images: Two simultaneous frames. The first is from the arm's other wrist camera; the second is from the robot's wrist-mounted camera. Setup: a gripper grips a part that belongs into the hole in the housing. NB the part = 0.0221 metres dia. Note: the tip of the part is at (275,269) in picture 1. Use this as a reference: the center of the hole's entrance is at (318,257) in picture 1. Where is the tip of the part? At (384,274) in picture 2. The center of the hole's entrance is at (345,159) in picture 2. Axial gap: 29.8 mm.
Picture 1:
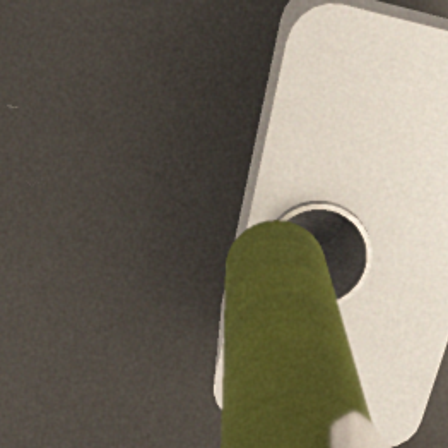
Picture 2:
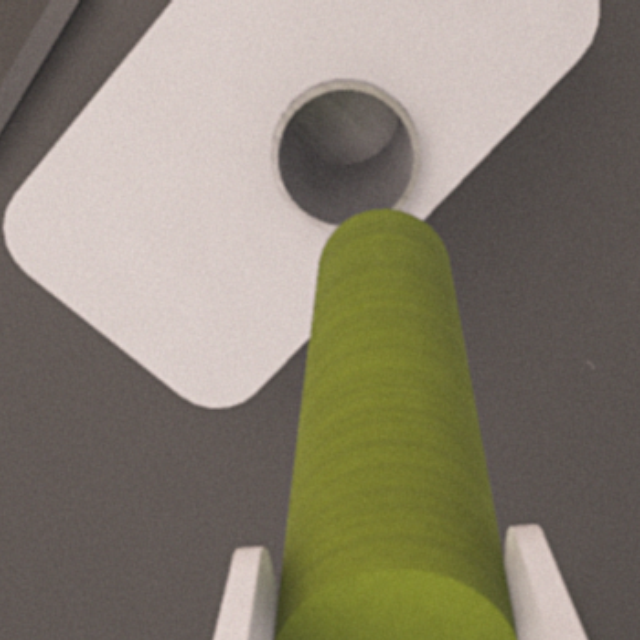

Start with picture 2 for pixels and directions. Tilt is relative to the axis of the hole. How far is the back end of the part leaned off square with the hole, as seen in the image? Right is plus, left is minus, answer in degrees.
-2°
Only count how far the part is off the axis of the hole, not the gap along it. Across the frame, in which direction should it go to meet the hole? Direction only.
left
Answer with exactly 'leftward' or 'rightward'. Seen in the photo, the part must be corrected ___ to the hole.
leftward
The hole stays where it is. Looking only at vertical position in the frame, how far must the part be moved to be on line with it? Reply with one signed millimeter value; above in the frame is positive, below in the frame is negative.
+12.0 mm
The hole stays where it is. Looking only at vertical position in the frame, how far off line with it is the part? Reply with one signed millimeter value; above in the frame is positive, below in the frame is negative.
-12.0 mm
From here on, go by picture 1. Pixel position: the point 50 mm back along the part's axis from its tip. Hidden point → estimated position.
(287,360)
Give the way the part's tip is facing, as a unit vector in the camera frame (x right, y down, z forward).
[-0.06, -0.45, 0.89]
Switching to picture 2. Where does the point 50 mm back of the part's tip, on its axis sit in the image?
(387,398)
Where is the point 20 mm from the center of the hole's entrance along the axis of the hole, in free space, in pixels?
(347,187)
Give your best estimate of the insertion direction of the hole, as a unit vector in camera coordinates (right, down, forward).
[-0.03, -0.47, 0.88]
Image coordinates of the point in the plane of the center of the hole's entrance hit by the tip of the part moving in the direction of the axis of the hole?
(378,223)
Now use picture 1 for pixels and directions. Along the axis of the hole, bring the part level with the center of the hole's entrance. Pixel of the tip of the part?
(273,229)
